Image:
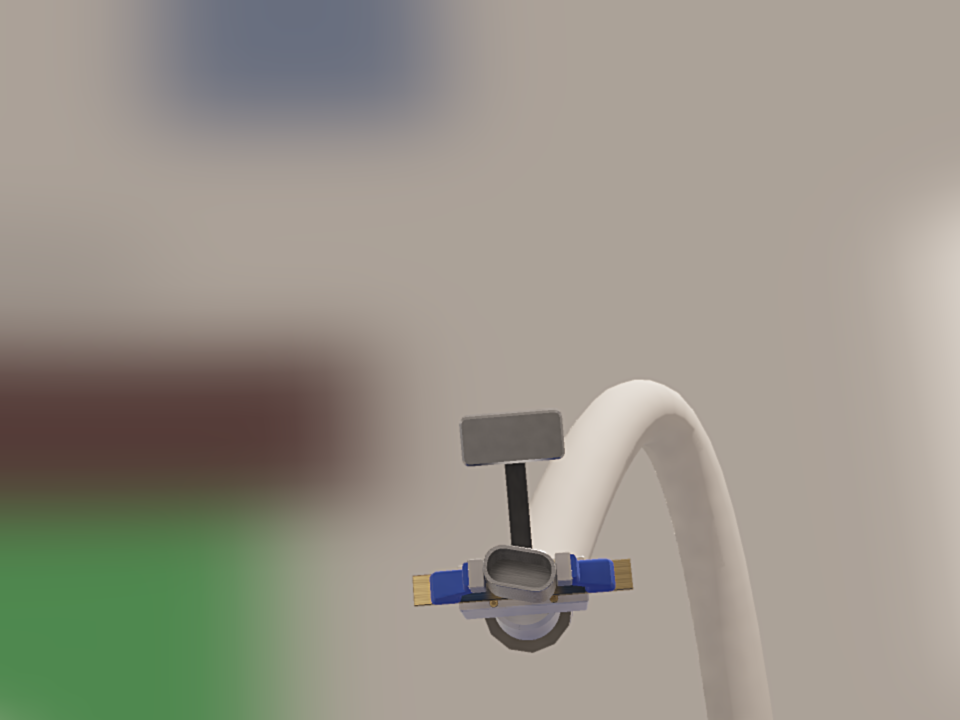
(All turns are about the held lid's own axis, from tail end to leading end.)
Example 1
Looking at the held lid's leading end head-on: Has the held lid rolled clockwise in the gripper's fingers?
Yes
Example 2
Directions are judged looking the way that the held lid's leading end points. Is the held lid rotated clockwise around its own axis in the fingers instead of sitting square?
No
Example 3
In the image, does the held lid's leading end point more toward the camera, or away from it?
Toward
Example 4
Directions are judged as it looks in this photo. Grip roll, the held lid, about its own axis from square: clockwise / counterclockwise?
Clockwise
